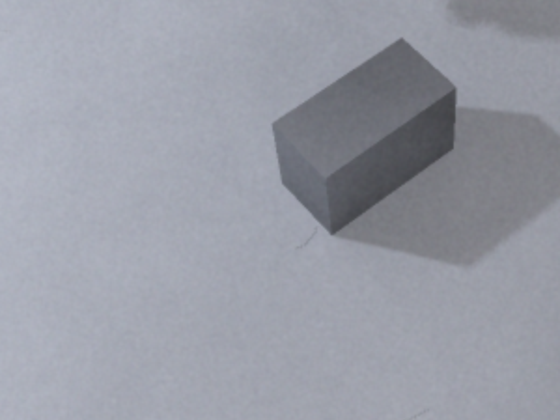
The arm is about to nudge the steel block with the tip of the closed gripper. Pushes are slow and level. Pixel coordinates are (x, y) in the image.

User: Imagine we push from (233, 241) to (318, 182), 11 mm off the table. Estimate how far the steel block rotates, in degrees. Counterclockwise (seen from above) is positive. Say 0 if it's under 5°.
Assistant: 0
